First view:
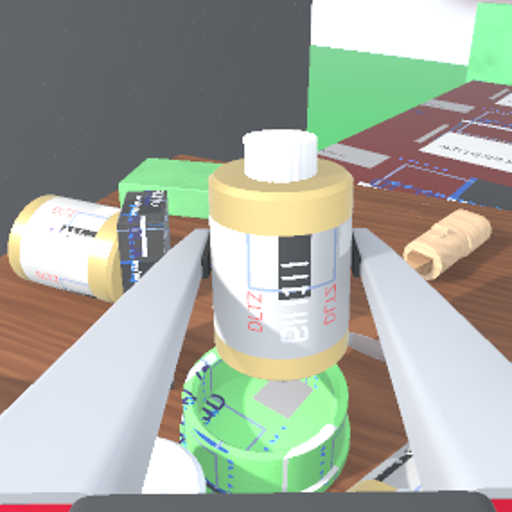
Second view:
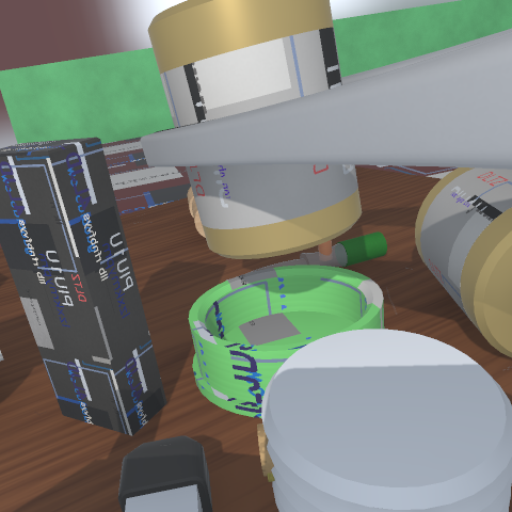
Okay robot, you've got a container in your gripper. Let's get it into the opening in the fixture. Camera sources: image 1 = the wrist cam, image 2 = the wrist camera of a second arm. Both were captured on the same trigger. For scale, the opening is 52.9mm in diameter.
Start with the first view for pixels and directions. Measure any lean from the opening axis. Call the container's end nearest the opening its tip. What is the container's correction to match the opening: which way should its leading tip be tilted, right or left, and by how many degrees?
Left, 2 degrees
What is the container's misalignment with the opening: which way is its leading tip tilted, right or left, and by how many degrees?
Right, 2 degrees
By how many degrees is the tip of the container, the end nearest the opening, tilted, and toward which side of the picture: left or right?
2° to the right
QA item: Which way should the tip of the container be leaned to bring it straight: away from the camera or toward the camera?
The tip should be leaned 6° away from the camera.
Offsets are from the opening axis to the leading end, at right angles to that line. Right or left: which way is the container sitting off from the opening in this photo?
right
